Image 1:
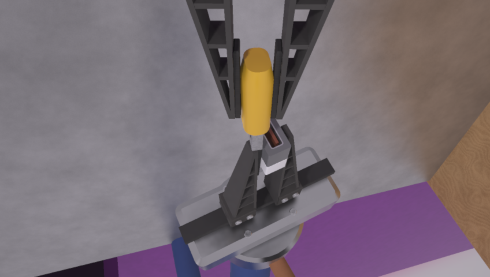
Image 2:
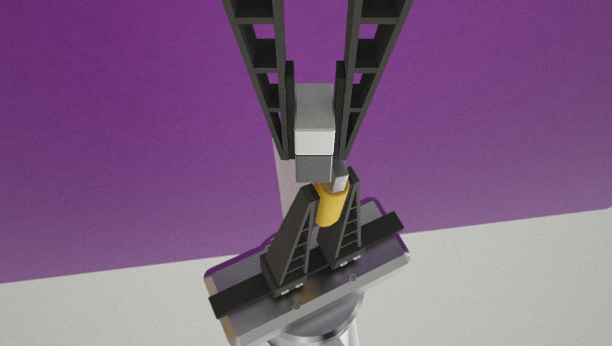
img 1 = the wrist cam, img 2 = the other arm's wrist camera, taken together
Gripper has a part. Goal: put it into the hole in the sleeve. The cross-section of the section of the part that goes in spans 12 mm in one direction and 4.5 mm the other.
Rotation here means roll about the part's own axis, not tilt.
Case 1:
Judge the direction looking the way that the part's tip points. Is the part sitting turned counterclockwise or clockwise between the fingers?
Counterclockwise

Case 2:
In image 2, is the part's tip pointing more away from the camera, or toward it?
Toward

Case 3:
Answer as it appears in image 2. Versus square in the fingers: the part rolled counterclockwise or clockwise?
Clockwise
